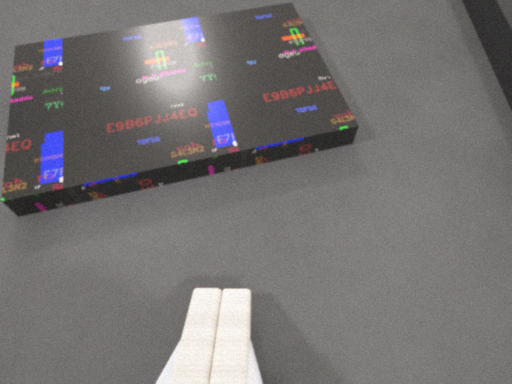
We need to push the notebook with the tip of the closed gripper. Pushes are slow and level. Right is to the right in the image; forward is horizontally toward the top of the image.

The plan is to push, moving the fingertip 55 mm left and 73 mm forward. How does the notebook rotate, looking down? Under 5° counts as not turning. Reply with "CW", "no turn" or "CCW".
CW

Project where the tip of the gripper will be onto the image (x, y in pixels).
[96, 121]

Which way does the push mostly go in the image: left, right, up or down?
up
